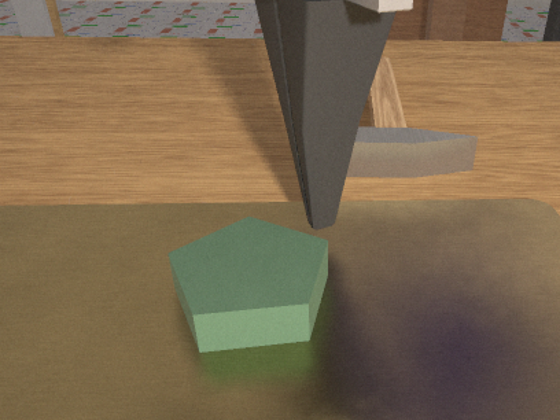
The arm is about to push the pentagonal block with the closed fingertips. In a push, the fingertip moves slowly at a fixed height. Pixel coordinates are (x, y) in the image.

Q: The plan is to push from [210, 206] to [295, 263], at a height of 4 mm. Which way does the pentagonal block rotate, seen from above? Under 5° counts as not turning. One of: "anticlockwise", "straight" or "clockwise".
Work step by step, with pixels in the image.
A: In the image, it goes mostly right.
The center of mass is at [252, 280]. Projected to the push's height, it's at [253, 290].
The push's line passes above the center of mass.
Pushing right, above the center of mass, turns it clockwise.
Answer: clockwise
